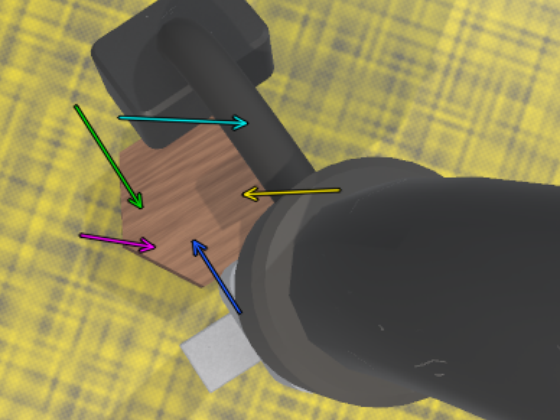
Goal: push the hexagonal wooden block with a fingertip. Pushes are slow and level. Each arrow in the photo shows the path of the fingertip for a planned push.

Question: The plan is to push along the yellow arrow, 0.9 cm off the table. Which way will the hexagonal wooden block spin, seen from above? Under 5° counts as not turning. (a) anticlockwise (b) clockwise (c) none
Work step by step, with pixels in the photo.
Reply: The push goes from (339, 190) to (244, 194).
In the photo, it goes mostly left.
The center of mass is at (198, 197).
The push's line passes through the center of mass.
Pushing left, through the center of mass, slides it with almost no turn.
Answer: c
